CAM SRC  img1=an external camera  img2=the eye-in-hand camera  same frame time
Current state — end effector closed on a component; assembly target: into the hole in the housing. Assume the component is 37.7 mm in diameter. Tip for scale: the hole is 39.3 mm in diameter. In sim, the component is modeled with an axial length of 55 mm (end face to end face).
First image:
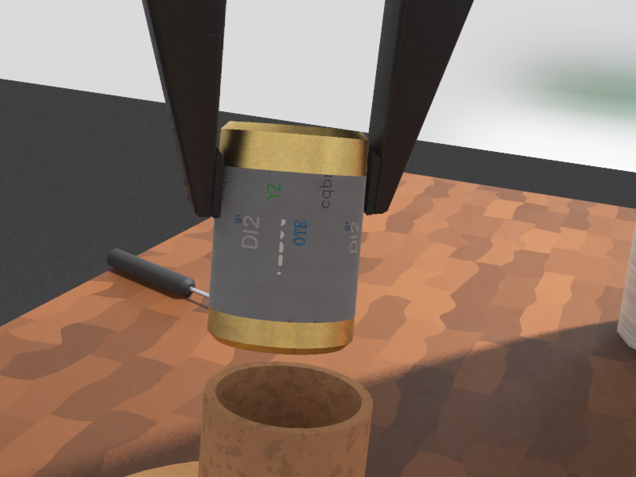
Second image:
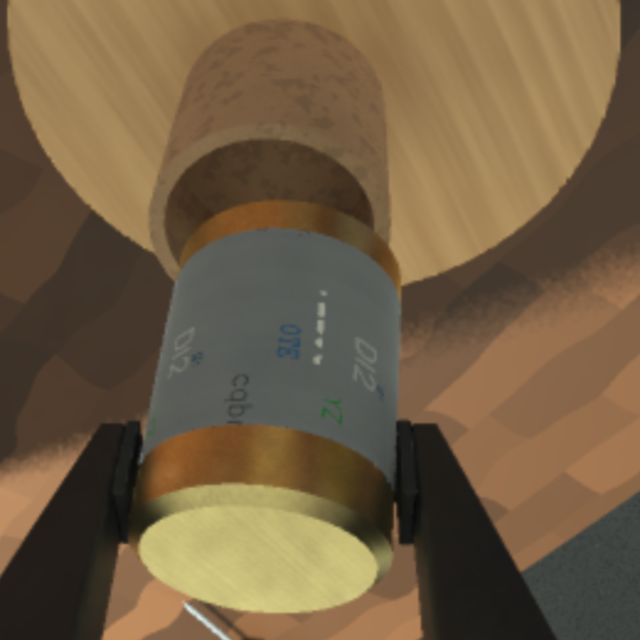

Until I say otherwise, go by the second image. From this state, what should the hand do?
Swing the component's back end 10.4° to the near side, pivoting on its leading end. Move the component 5 mm left and 4 mm to the far side. Then guide it straight in.
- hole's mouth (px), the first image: (288, 394)
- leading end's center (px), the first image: (279, 340)
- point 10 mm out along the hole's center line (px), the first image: (292, 360)
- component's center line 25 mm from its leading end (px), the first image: (286, 244)
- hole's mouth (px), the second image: (268, 229)
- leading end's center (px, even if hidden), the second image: (290, 272)
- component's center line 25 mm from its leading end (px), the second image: (277, 390)
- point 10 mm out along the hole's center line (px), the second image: (265, 261)
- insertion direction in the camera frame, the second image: [0.03, -0.73, 0.68]
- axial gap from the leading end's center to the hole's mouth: 17 mm
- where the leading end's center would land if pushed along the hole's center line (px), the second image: (295, 216)
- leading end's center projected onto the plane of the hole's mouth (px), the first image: (274, 400)
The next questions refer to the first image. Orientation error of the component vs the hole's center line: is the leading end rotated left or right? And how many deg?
0.9° right
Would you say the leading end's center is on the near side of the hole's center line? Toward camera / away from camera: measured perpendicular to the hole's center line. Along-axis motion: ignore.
yes
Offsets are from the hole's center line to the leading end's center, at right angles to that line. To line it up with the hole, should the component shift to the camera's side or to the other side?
the other side
